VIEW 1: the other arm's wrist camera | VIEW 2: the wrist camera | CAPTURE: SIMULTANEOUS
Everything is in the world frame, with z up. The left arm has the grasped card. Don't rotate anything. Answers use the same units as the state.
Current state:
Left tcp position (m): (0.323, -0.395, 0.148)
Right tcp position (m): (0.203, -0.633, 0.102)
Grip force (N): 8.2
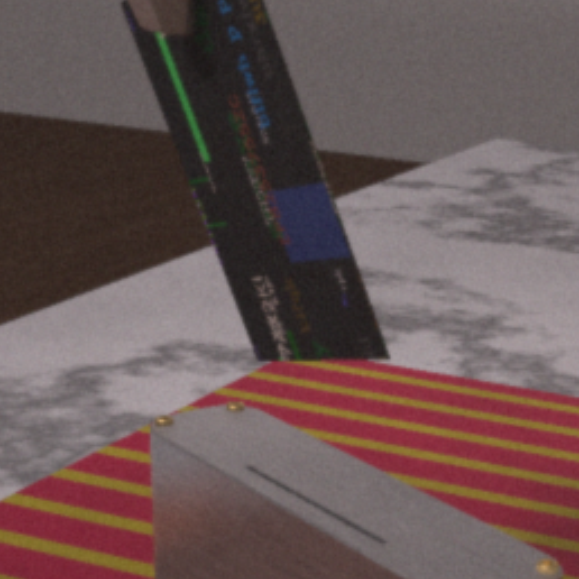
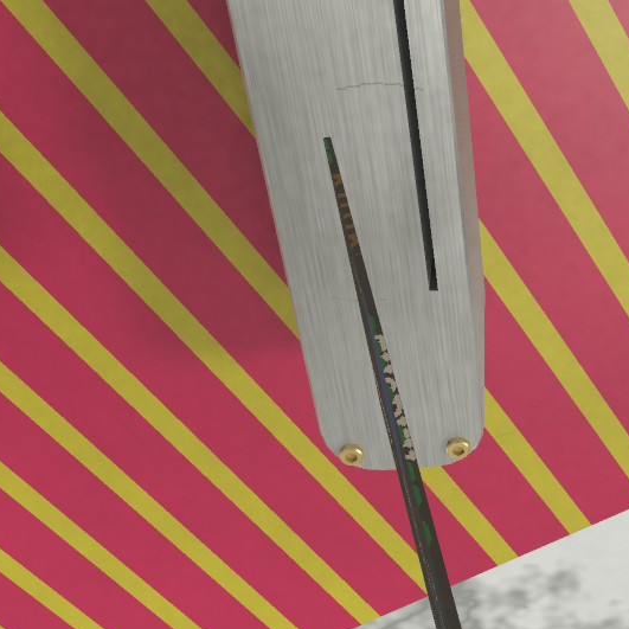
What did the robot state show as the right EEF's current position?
(0.203, -0.633, 0.102)
